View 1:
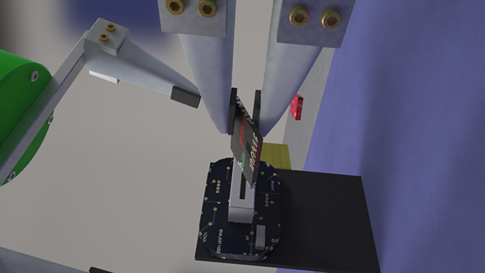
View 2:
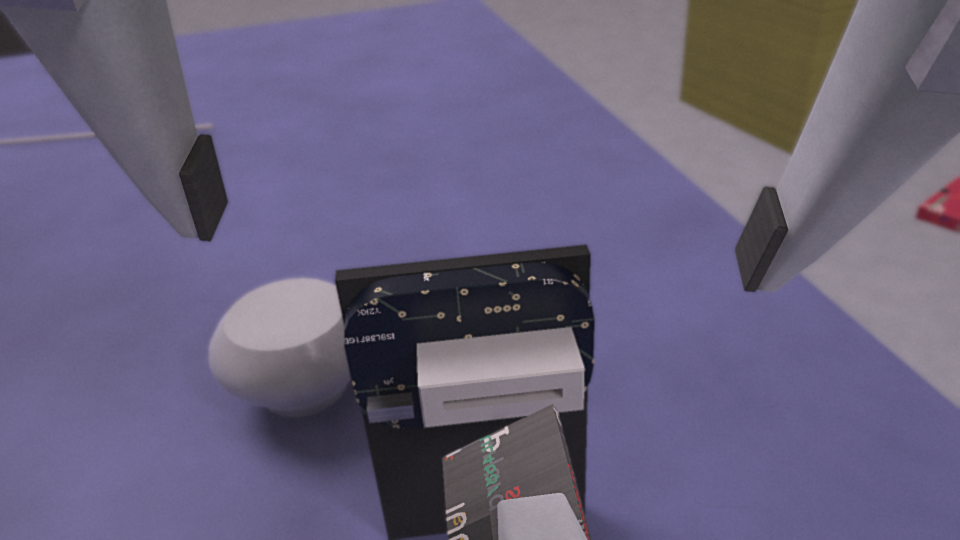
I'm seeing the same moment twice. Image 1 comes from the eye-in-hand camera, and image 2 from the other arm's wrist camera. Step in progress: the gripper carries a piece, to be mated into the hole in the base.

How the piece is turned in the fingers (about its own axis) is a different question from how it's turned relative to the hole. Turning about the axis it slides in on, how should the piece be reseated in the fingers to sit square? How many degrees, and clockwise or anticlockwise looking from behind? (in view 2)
27 degrees clockwise
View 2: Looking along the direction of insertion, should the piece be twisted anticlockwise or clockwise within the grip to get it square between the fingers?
clockwise
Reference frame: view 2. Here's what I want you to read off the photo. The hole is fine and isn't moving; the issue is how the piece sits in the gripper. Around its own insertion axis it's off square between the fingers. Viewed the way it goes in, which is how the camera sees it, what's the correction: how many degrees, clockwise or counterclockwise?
27 degrees clockwise
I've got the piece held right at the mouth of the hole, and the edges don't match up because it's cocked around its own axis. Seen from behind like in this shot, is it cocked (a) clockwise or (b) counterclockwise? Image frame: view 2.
b
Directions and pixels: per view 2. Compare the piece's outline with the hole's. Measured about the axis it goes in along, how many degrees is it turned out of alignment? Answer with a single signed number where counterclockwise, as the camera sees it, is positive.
+27 degrees
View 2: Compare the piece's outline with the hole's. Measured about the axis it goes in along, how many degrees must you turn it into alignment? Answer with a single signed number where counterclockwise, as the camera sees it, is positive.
-27 degrees
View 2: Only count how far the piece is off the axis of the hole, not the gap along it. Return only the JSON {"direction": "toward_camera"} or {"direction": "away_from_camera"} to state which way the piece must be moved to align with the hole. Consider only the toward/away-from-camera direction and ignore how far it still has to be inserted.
{"direction": "away_from_camera"}
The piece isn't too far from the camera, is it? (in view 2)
No, it isn't.
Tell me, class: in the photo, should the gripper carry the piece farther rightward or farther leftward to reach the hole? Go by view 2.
It should carry it farther rightward.
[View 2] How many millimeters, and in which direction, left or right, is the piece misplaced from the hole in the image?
2 mm, left
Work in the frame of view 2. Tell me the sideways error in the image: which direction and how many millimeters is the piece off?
Left, 2 mm
